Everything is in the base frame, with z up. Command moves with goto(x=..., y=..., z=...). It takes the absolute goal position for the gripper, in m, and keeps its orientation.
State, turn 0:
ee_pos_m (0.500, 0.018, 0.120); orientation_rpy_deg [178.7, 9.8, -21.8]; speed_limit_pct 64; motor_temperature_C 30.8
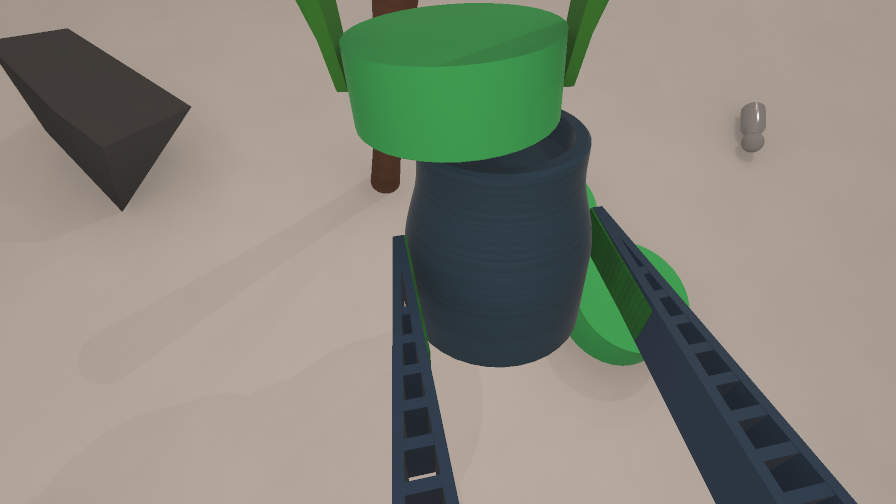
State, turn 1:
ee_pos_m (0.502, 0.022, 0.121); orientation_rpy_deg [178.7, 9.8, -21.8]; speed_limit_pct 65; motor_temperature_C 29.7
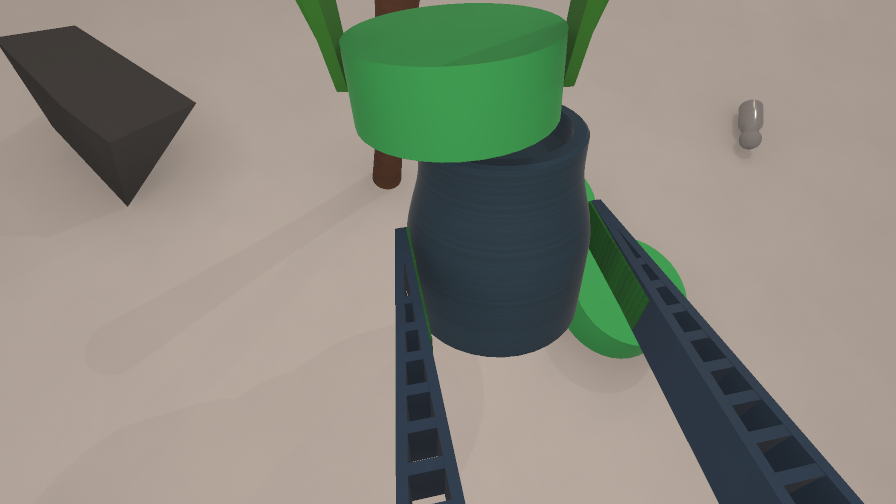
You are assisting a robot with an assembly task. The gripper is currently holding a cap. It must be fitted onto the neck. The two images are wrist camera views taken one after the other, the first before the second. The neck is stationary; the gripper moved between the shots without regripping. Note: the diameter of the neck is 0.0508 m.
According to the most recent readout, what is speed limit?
65%
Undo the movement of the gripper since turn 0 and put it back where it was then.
goto(x=0.500, y=0.018, z=0.120)
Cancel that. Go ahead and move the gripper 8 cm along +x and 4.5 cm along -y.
goto(x=0.582, y=-0.023, z=0.121)
